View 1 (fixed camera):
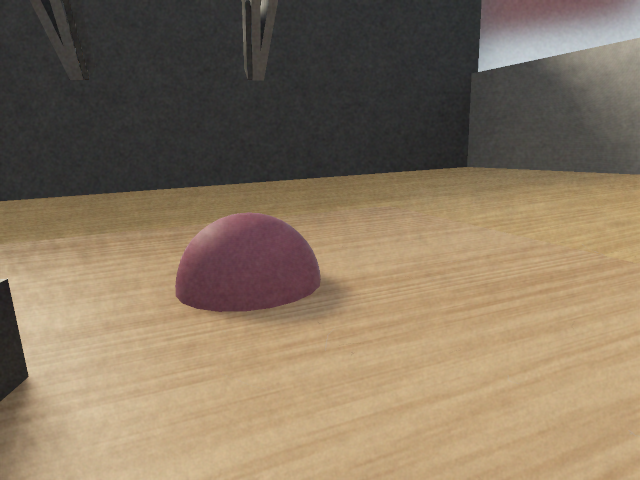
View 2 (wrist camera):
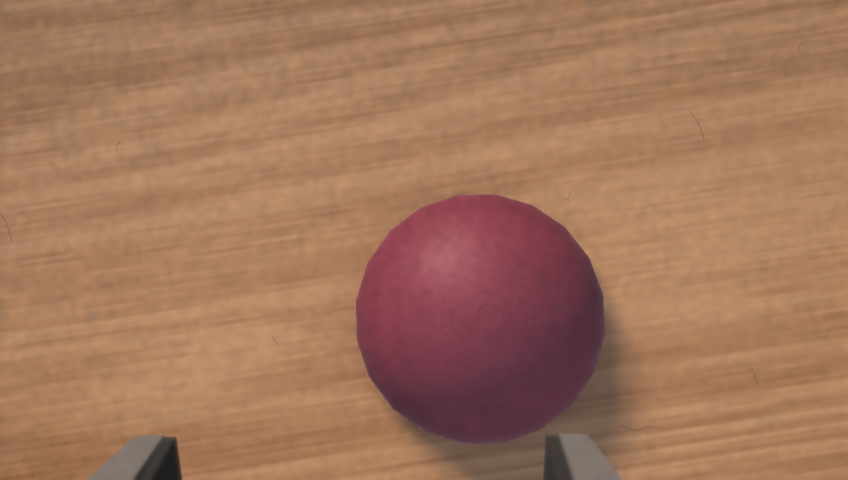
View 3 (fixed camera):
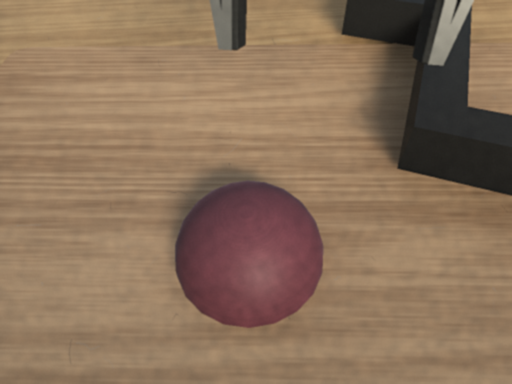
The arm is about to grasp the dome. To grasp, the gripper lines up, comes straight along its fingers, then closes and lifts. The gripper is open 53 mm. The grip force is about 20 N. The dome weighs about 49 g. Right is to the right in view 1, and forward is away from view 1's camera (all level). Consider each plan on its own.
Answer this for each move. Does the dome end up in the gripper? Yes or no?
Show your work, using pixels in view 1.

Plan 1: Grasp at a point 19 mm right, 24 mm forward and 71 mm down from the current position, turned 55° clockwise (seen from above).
Open fingertips: (214, 237) and (289, 253)
Their height above the table: 20 mm
Way in: a finger hits the dome at (200, 237).
Answer: No

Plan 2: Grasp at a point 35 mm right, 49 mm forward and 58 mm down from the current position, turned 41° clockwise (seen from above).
Open fingertips: (244, 205) and (332, 209)
Their height above the table: 33 mm
Way in: clear.
Between the pads: nothing. They close 3 mm to the side of it.
Answer: No
